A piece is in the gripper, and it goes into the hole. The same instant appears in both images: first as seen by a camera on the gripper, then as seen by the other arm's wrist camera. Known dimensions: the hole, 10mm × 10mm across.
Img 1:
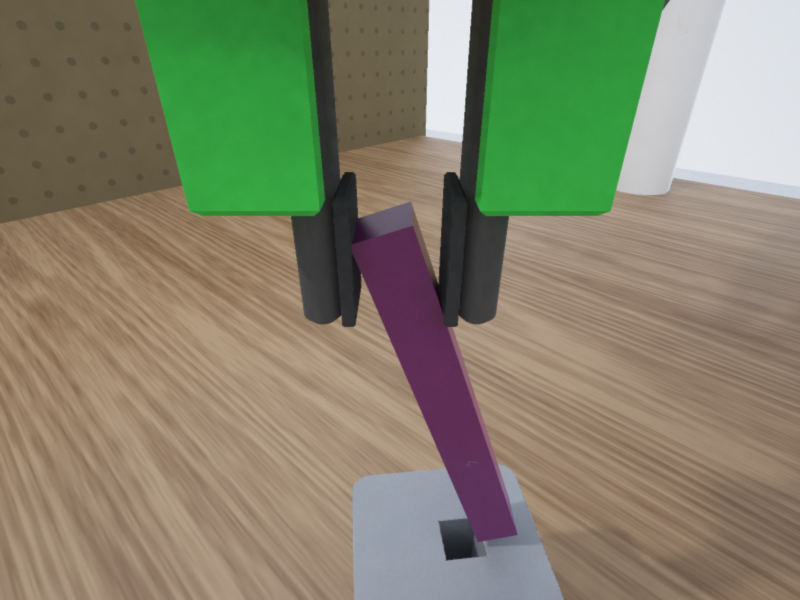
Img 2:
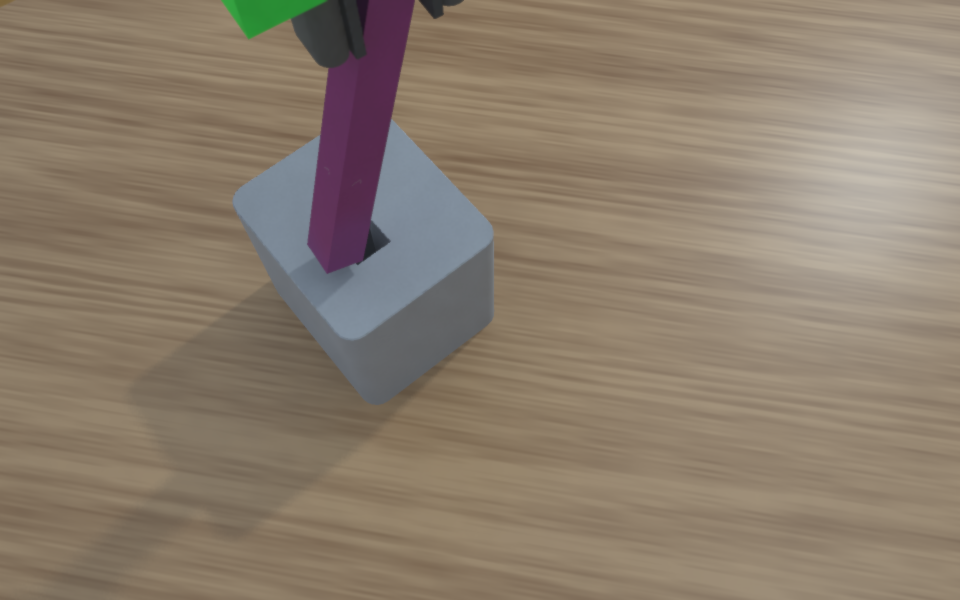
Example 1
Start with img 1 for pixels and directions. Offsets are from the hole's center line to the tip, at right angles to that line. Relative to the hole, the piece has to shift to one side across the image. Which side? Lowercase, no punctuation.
left

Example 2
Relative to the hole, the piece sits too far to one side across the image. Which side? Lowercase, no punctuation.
right

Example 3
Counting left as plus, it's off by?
-6.9 mm

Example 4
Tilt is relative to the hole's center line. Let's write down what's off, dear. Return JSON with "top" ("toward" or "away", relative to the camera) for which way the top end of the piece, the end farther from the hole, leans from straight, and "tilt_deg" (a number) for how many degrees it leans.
{"top": "toward", "tilt_deg": 8}

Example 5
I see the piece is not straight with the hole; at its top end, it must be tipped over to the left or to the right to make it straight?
It must be tipped to the right.

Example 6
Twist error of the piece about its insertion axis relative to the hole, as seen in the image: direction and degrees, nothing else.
clockwise 6°

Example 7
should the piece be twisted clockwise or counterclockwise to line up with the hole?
counterclockwise

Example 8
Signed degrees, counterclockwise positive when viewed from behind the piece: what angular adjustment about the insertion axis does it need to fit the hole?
+6

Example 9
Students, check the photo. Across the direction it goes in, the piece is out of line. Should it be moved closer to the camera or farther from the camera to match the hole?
Closer

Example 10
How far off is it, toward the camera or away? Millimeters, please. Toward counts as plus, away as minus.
-4.0 mm
